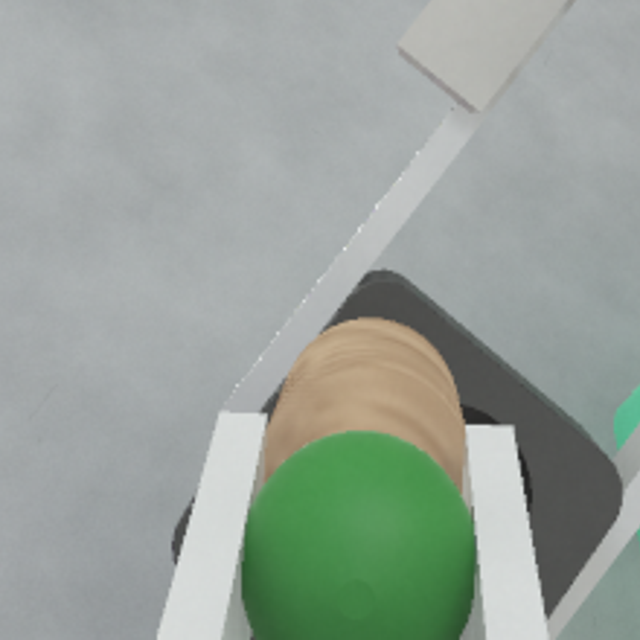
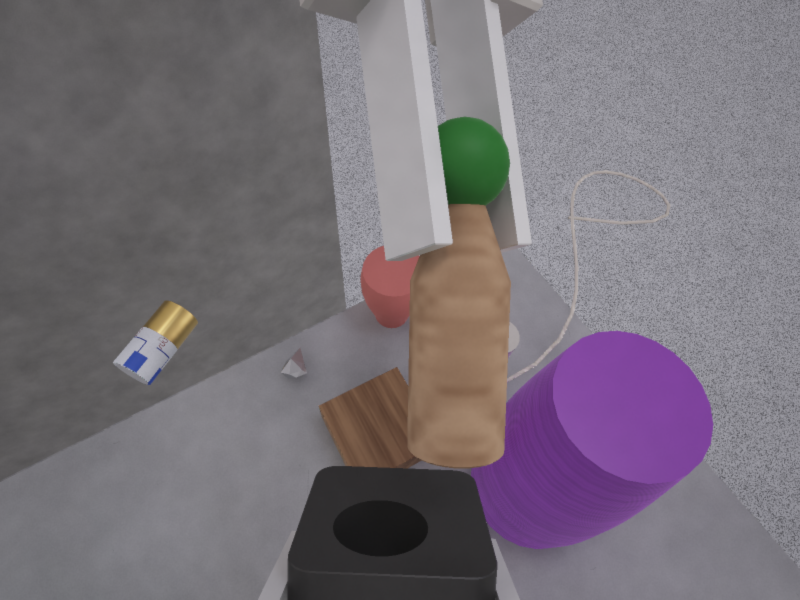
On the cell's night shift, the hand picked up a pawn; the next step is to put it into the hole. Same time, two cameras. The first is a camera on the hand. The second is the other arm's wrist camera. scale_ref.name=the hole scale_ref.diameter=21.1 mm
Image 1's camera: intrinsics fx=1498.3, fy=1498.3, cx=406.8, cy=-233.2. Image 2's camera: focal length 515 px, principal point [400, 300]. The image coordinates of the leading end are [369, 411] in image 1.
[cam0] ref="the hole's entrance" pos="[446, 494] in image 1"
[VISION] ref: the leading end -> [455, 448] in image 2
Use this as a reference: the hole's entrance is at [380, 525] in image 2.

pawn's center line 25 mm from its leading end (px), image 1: [365, 462]
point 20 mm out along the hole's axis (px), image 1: [454, 530]
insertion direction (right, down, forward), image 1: [-0.02, 0.27, 0.96]
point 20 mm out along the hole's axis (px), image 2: [383, 440]
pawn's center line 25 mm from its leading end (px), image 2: [458, 330]
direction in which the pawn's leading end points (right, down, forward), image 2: [-0.01, 0.99, 0.11]
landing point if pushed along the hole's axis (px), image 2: [450, 538]
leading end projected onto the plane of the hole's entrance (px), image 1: [370, 388]

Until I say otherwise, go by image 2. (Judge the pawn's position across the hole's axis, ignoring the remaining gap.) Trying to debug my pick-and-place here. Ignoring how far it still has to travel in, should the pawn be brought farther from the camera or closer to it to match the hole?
Farther

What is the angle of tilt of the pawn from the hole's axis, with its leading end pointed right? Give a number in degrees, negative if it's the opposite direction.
1

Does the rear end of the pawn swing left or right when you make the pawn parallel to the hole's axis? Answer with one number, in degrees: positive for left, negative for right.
-1

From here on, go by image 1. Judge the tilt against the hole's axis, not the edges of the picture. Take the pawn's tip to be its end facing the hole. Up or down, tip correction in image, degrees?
Down 3°
